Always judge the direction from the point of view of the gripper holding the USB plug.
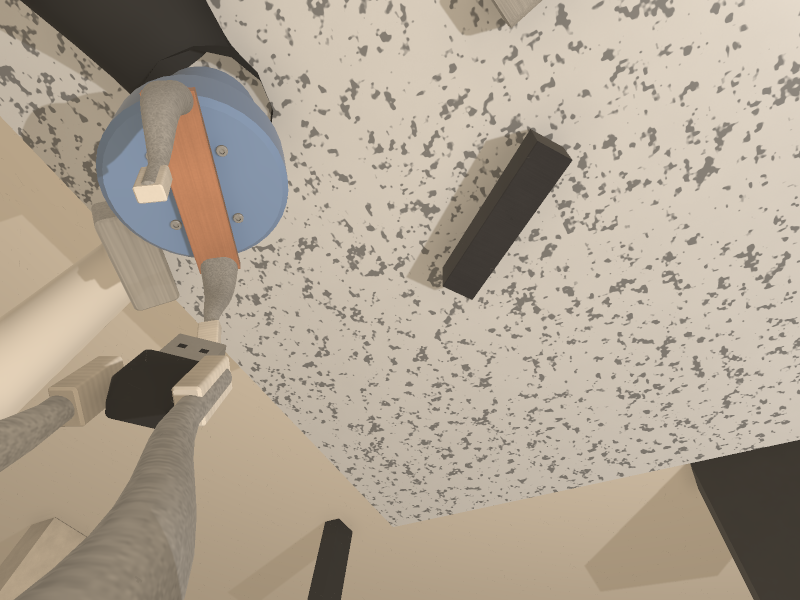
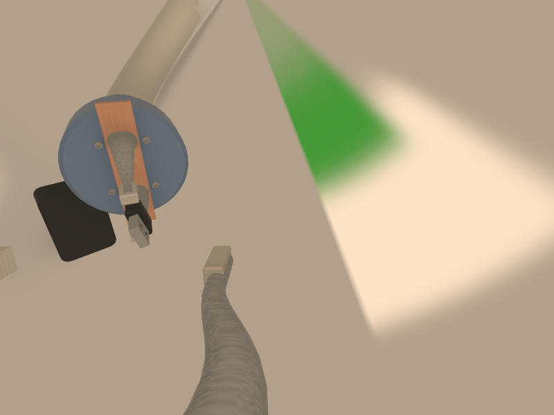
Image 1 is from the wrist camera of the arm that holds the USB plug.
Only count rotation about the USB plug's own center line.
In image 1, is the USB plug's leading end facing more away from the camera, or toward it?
Away

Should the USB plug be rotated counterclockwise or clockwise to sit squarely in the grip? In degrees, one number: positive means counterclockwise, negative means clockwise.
15.4
